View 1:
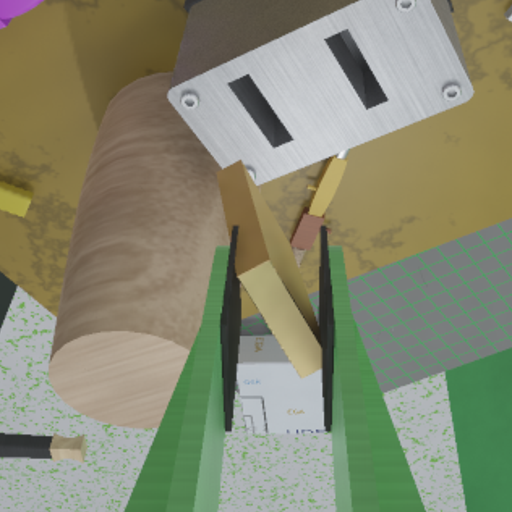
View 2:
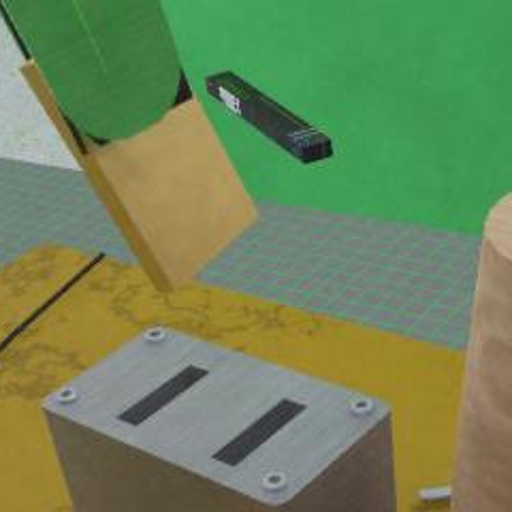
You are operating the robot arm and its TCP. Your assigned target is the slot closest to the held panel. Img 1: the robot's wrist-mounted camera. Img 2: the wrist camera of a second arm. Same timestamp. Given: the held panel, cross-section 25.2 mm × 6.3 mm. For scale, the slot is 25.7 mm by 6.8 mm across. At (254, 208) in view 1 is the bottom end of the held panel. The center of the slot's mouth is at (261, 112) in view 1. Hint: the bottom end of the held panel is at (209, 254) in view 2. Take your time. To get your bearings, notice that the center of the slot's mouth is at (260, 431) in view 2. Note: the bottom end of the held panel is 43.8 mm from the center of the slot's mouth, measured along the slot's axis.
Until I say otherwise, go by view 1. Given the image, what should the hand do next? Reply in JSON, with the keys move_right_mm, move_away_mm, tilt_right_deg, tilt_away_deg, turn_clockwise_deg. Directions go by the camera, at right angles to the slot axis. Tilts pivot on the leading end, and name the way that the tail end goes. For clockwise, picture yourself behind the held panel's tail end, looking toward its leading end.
{"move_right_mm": -0.3, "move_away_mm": 4.4, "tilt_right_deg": -9, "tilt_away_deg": 19, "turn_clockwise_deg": -4}
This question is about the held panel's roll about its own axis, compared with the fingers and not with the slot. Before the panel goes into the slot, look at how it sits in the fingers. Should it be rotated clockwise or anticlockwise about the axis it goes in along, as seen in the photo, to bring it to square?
It should be rotated clockwise.
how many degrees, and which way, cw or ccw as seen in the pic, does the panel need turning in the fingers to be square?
26.4° cw
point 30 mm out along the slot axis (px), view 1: (255, 183)
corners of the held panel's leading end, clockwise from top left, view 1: (216, 172), (240, 158), (290, 243), (266, 256)
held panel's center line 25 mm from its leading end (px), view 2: (143, 139)
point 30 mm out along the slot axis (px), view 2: (241, 311)
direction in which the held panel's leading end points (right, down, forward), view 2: [0.46, 0.72, 0.52]
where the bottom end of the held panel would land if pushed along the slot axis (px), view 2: (240, 435)
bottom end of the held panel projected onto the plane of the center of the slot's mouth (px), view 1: (263, 100)
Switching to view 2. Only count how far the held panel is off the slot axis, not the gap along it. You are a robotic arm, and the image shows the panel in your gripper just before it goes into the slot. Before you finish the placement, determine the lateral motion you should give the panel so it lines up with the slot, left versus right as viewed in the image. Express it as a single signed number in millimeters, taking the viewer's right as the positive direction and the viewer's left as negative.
+4 mm
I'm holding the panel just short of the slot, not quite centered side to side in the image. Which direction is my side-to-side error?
Leftward.
